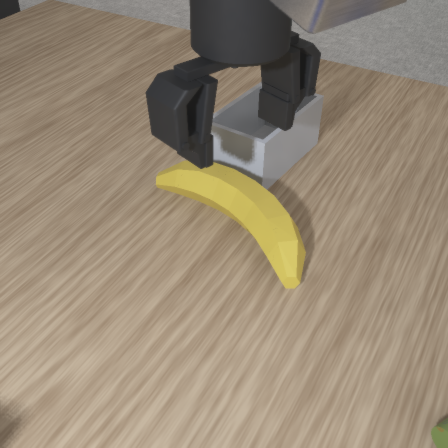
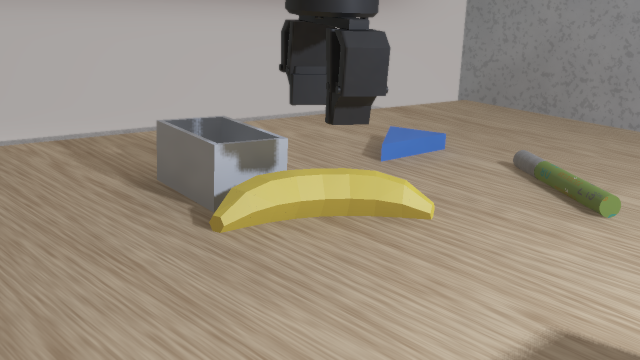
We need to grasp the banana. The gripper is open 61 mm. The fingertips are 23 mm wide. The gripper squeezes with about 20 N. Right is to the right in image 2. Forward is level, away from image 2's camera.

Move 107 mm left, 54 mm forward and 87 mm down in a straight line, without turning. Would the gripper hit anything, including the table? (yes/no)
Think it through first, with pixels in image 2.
Path of the gripper's tip: (326, 113) to (171, 214)
Height above the table: 68 mm to -19 mm
After 40 mm, a finger hits the tray at (271, 132).
Answer: yes
